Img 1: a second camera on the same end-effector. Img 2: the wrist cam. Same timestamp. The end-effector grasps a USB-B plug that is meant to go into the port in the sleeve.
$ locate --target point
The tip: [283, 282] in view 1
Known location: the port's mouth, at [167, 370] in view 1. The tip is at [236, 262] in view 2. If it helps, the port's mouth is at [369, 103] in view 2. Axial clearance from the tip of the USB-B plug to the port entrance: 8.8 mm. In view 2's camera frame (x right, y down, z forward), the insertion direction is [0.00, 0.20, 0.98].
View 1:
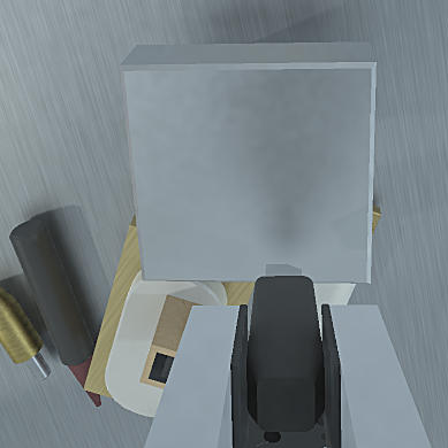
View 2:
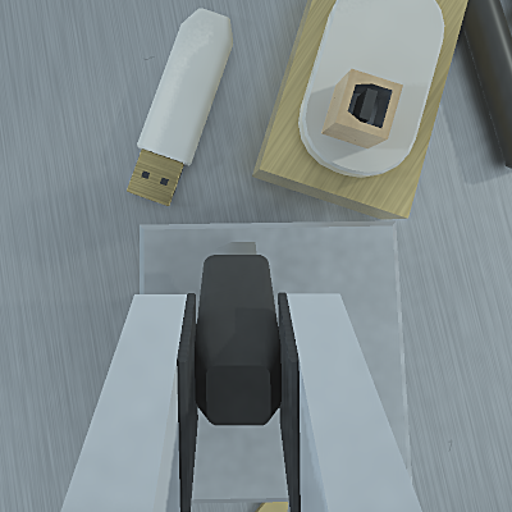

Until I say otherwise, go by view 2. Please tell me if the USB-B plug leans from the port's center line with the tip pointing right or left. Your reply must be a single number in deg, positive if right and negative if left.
2
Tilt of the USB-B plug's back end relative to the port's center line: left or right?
Left
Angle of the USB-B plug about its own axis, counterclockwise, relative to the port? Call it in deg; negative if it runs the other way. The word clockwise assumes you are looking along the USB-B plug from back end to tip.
19
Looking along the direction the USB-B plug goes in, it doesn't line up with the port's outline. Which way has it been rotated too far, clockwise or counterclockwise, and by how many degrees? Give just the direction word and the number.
counterclockwise 19
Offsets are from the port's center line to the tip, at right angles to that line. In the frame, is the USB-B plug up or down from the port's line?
It's down from the line in the frame.
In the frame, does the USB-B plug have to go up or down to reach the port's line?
It has to go up in the frame.
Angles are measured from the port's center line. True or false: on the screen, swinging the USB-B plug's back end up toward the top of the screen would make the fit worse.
False
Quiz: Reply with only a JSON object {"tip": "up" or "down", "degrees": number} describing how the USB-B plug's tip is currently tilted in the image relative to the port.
{"tip": "up", "degrees": 16}
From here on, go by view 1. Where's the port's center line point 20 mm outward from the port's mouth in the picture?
[150, 435]
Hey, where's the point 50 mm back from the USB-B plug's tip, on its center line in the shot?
[285, 401]
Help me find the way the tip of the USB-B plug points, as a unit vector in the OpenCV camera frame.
[0.04, -0.08, 1.00]
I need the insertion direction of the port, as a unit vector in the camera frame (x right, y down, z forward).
[0.07, -0.35, 0.94]
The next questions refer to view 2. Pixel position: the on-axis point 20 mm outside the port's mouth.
[392, 86]
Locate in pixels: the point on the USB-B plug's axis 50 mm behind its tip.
[238, 392]
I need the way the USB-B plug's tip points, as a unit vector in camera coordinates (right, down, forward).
[0.04, -0.08, 1.00]
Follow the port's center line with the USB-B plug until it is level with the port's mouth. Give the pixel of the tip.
[234, 260]
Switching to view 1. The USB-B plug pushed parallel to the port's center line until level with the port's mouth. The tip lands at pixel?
[285, 259]
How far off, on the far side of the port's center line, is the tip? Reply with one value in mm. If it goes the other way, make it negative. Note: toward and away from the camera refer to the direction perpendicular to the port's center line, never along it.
-36
